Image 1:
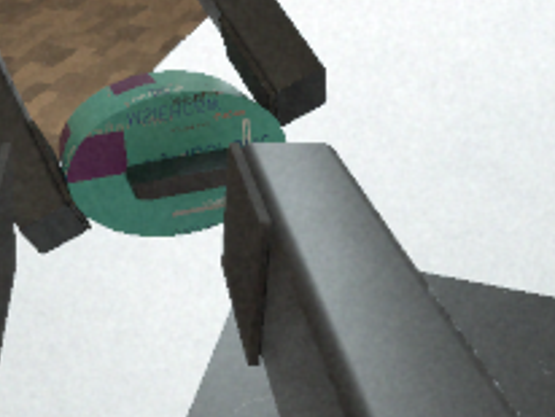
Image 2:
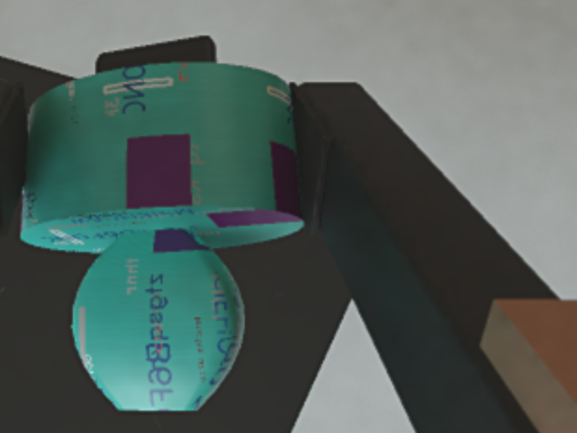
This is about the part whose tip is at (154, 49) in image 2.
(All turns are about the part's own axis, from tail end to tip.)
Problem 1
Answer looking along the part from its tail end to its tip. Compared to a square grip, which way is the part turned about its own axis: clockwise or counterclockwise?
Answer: Counterclockwise
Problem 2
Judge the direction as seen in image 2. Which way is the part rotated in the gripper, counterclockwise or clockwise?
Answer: Counterclockwise
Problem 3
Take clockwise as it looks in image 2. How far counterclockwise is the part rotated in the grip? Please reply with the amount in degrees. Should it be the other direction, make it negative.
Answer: 19
